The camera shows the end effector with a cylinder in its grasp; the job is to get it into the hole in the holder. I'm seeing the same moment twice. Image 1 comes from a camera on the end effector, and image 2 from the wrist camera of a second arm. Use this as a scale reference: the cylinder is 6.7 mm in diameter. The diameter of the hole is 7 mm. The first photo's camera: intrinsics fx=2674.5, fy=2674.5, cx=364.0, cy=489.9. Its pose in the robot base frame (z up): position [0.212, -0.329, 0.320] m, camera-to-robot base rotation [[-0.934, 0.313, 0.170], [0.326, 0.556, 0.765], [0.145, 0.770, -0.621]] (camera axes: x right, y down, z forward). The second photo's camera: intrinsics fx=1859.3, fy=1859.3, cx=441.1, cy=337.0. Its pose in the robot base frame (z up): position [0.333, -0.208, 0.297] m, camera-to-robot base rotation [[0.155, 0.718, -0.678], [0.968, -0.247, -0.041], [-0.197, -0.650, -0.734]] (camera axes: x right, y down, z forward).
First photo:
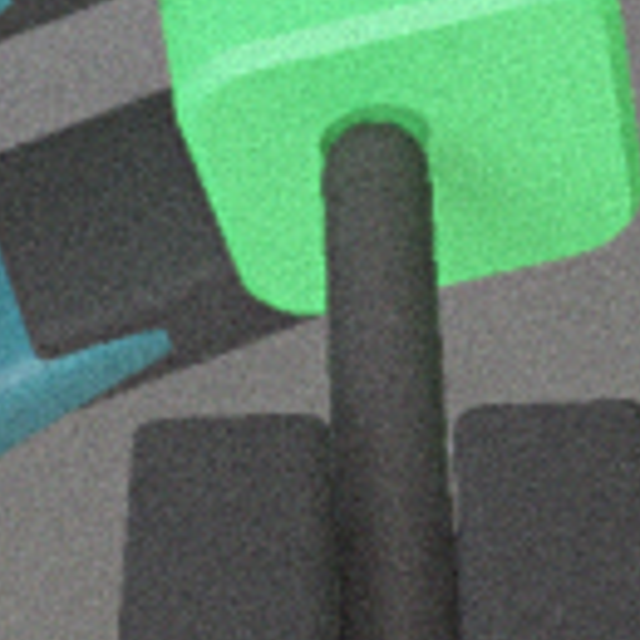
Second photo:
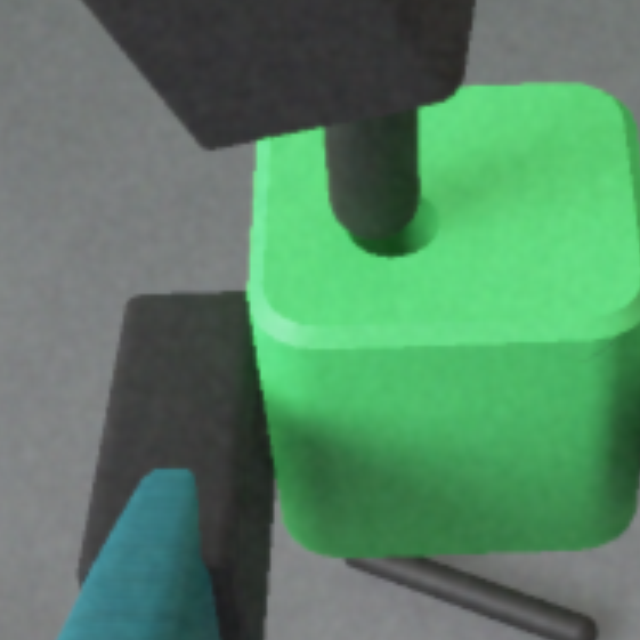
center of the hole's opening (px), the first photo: (374, 139)
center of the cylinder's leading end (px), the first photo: (373, 129)
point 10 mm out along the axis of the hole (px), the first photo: (402, 273)
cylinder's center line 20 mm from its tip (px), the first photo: (388, 418)
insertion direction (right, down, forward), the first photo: [-0.16, -0.86, 0.48]
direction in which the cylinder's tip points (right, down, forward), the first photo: [-0.04, -0.90, 0.44]
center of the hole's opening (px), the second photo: (393, 223)
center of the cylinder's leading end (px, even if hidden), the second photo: (375, 221)
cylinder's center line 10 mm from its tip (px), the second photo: (371, 134)
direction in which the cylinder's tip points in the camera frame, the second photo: [0.00, 0.56, 0.83]
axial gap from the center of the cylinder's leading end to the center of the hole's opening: 0.2 mm
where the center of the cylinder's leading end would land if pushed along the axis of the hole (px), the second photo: (375, 223)
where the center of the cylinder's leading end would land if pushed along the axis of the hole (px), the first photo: (373, 127)
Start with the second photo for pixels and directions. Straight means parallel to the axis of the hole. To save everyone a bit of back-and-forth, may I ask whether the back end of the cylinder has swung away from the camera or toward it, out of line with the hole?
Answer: Toward
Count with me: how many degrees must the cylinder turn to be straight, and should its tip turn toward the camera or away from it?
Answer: 7 degrees, toward the camera.
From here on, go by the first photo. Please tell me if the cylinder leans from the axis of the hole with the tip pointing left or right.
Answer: right
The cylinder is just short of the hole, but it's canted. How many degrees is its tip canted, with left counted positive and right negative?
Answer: -7°
